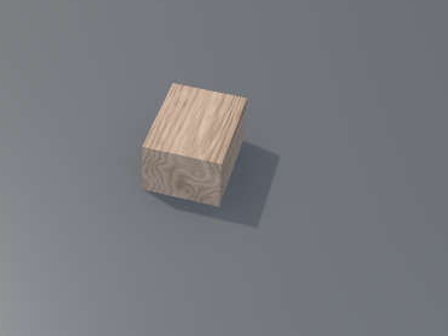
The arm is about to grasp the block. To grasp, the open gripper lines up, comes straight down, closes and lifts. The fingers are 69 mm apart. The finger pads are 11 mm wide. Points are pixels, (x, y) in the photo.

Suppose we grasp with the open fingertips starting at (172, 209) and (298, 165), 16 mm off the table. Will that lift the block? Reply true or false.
false
